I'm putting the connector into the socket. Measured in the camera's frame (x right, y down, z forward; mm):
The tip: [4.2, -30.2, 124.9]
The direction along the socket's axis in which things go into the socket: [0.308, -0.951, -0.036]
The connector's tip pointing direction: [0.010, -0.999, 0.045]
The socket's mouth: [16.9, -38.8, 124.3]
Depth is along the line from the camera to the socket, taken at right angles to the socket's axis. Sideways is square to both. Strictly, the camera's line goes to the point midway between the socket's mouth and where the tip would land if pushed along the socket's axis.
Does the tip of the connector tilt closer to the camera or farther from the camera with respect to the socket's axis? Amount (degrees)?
5° farther

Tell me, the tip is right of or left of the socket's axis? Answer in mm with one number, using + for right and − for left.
-9.4

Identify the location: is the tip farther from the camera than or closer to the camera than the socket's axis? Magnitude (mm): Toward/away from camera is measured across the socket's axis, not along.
0.2 mm farther

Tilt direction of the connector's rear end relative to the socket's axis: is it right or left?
Right
